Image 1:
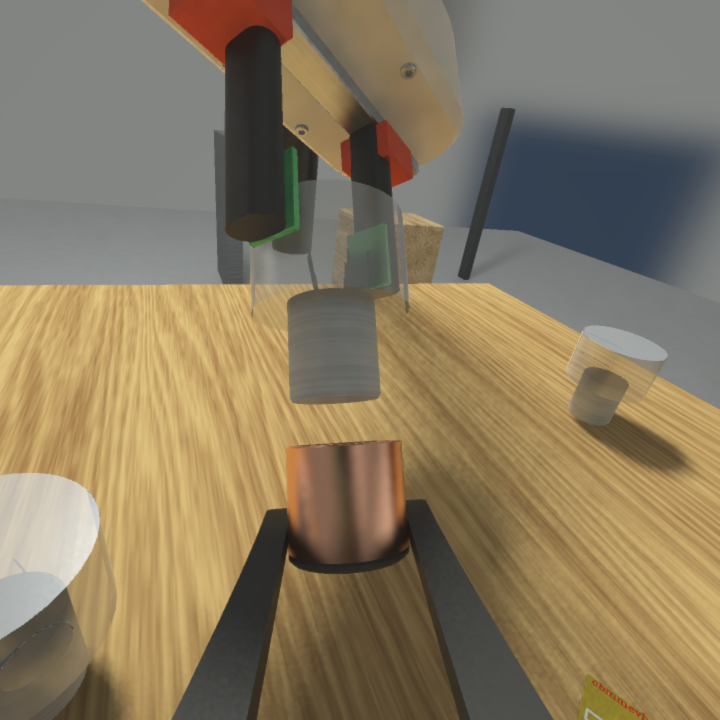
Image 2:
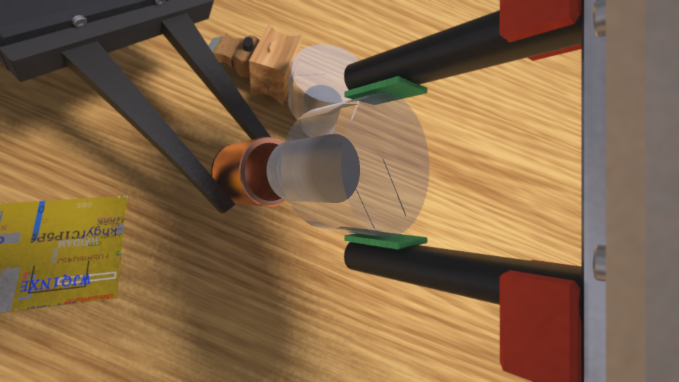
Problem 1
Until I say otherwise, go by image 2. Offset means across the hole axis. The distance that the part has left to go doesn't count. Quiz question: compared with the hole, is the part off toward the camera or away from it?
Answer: Away from it
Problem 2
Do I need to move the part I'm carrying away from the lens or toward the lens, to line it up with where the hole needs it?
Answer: I need to move it toward the lens.
